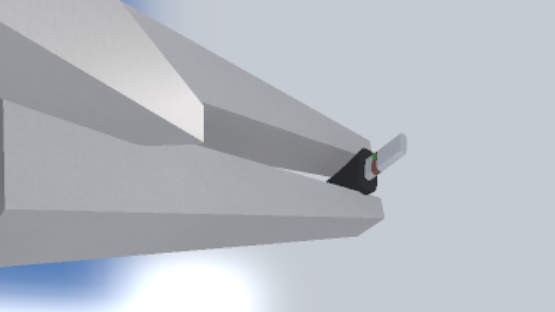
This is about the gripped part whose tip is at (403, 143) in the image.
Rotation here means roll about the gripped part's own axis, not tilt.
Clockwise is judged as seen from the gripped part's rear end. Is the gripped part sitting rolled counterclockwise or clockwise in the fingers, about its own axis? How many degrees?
16.0° counterclockwise

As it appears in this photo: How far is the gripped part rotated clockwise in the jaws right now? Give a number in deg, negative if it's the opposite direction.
16.0

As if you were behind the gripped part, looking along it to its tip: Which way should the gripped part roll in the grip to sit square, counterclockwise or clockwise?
clockwise
